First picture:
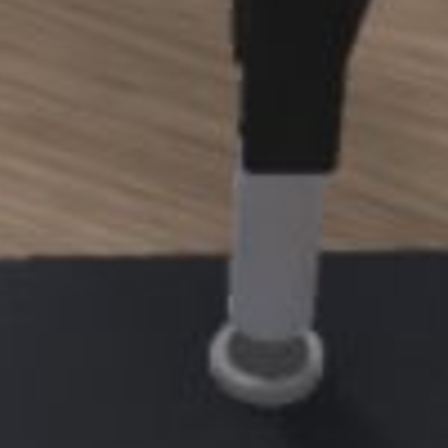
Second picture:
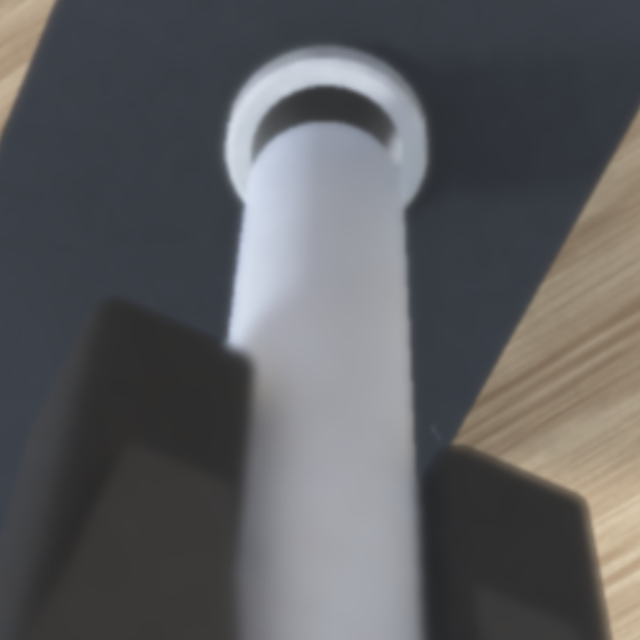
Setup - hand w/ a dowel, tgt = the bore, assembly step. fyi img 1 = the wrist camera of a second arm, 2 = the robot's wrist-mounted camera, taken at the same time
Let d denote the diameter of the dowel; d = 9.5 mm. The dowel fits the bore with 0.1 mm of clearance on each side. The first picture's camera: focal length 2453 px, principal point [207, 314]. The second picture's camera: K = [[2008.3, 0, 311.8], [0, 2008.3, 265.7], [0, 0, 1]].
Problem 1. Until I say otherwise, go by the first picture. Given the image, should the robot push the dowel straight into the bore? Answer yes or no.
Yes. It's lined up and straight, so slide it straight in.
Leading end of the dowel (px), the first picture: [270, 312]
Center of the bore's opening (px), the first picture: [267, 350]
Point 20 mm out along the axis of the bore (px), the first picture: [277, 218]
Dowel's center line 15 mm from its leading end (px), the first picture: [278, 211]
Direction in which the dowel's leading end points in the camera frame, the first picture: [-0.04, 0.73, 0.68]
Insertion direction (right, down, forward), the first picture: [-0.04, 0.73, 0.68]
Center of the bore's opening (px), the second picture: [326, 154]
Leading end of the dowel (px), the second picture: [325, 193]
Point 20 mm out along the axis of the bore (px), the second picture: [320, 302]
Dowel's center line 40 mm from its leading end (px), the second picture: [309, 581]
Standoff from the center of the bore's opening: 6 mm
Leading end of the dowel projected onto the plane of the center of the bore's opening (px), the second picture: [326, 154]
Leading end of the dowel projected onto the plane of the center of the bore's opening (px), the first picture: [268, 350]
